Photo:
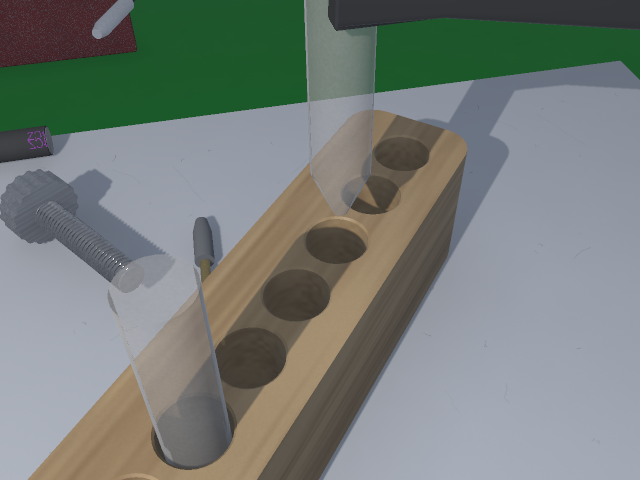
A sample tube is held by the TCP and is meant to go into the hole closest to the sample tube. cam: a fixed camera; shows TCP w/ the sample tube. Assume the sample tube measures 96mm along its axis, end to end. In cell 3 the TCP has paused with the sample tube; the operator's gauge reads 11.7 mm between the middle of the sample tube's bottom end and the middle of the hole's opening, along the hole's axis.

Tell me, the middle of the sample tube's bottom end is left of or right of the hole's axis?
Right
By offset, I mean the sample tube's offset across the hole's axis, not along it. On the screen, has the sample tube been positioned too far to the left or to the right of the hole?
It has been positioned too far to the right.
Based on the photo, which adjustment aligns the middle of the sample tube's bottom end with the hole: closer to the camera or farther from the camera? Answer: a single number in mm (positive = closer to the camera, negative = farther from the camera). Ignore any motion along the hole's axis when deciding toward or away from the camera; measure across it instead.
0
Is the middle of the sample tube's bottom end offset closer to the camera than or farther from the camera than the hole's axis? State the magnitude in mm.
0 mm
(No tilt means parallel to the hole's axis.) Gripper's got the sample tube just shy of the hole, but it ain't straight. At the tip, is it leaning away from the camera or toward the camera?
Toward
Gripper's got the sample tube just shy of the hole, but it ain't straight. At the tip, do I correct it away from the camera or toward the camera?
Away
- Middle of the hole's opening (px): [336, 239]
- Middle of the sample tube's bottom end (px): [340, 211]
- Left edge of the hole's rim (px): [305, 238]
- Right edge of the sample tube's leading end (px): [347, 211]
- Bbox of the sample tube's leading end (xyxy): [333, 206, 347, 215]
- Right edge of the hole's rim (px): [368, 239]
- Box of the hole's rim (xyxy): [305, 217, 368, 262]
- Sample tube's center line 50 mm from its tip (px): [340, 57]
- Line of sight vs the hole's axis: 45 deg
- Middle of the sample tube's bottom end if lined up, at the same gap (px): [337, 211]
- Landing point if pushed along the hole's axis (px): [339, 238]
